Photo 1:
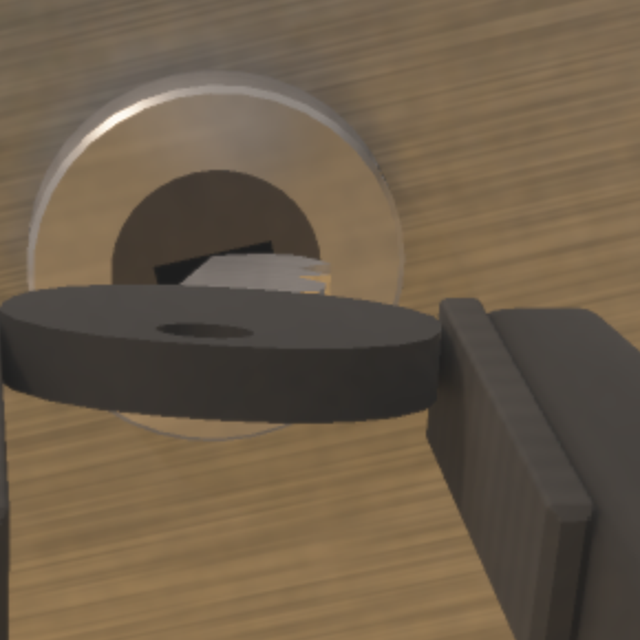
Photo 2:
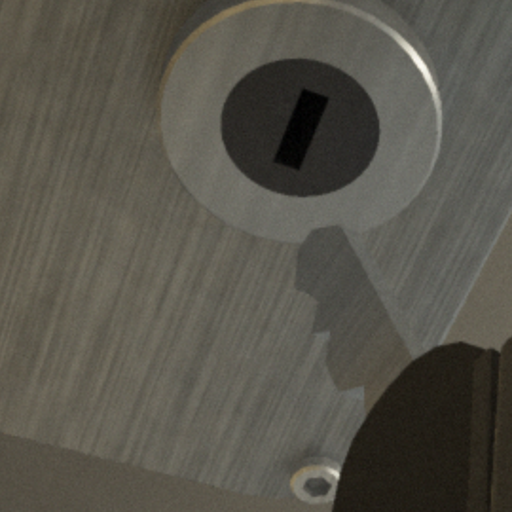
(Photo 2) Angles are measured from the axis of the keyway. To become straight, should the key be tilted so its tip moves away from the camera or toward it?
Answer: It should be tilted so its tip moves toward the camera.

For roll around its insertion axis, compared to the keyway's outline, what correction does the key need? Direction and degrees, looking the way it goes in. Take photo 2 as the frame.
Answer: Counterclockwise 15°

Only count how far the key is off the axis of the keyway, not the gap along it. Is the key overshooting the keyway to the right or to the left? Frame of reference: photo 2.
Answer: right

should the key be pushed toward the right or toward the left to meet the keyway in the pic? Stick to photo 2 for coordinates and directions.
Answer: toward the left

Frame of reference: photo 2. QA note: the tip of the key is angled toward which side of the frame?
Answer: Left

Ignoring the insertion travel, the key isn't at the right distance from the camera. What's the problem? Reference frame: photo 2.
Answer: It's too far from the camera.

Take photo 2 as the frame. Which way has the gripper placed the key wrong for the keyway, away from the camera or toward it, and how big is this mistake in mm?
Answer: Away from the camera, 4.3 mm.
